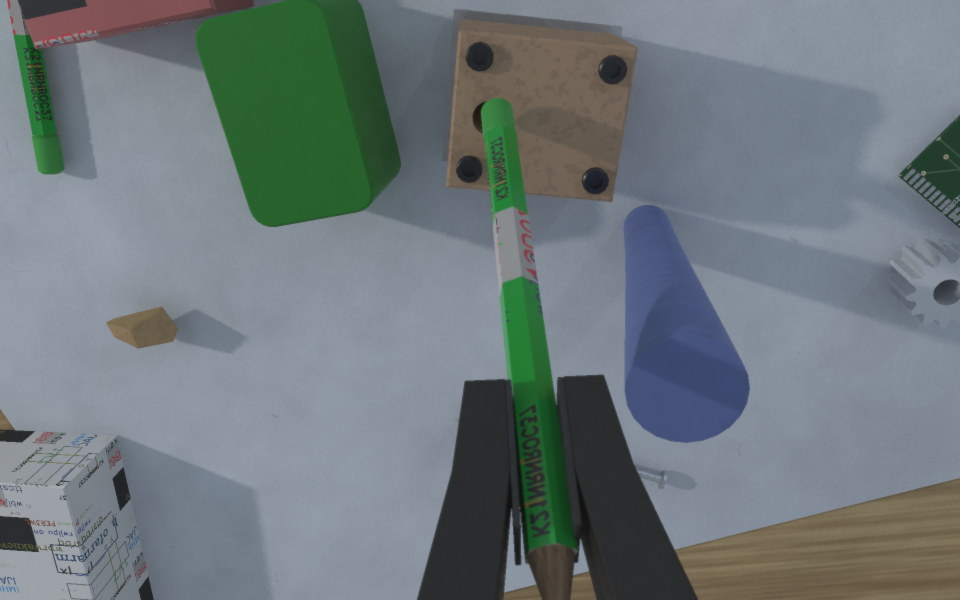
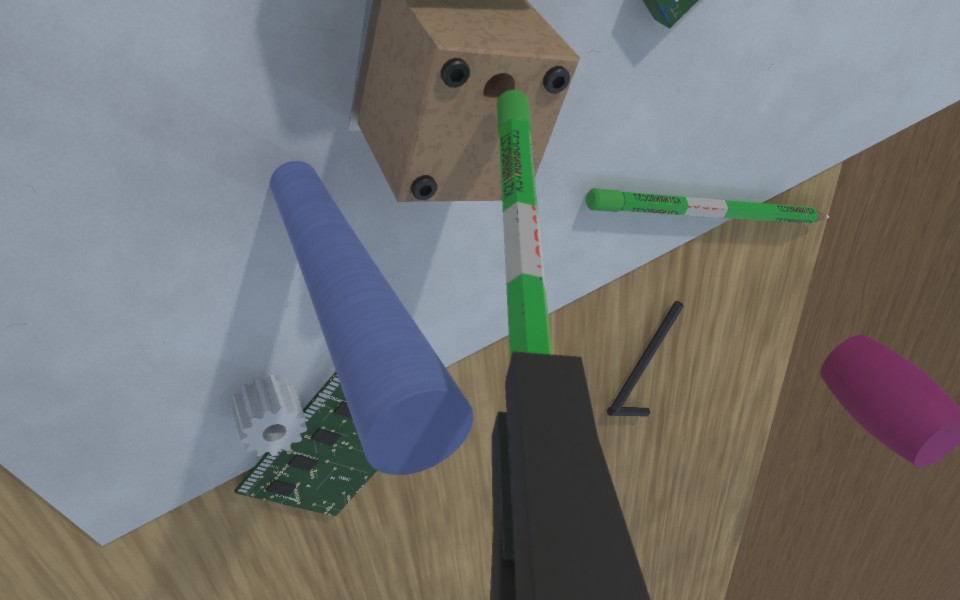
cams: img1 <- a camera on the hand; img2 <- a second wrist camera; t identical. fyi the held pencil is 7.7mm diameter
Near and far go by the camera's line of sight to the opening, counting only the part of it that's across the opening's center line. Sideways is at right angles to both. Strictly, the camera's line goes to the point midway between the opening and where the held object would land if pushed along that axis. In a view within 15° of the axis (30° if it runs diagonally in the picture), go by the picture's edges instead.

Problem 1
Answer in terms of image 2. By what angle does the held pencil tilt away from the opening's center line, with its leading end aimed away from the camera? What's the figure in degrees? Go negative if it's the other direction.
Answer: 13

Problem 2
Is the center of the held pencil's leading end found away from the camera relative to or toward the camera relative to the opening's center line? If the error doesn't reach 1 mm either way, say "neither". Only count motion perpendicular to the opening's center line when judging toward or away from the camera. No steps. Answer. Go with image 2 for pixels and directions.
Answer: away

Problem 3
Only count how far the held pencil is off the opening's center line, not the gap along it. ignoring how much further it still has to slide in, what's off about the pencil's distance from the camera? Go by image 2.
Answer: it's too far

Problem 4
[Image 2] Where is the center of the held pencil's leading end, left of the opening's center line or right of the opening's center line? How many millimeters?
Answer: right, 0.6 mm

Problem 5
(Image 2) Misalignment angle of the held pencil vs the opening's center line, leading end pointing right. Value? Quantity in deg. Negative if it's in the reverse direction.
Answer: 17

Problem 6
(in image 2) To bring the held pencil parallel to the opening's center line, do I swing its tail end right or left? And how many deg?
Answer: right, 17°

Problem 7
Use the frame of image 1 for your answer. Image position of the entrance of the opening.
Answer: (489, 118)

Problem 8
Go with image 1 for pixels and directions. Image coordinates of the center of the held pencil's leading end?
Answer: (496, 110)

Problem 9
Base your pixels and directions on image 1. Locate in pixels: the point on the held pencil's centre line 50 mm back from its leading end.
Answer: (513, 245)

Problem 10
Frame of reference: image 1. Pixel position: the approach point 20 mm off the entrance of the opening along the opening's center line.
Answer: (490, 134)

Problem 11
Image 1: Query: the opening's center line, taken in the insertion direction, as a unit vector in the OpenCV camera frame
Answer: [-0.01, -0.40, 0.92]

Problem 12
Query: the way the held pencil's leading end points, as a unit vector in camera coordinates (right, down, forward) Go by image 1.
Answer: [-0.05, -0.70, 0.71]

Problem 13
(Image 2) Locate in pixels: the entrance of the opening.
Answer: (499, 88)

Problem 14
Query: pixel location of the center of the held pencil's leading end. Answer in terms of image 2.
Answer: (512, 102)

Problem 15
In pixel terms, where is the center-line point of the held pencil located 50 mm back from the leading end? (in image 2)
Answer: (522, 240)

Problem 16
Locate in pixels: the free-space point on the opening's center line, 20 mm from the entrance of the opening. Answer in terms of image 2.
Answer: (534, 134)

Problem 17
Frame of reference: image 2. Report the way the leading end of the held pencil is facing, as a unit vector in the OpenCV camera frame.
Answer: [-0.01, -0.72, 0.70]

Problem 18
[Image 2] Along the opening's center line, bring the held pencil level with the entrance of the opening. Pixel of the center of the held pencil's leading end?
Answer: (507, 95)

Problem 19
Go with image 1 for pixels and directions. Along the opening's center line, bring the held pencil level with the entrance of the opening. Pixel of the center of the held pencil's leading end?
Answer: (496, 107)
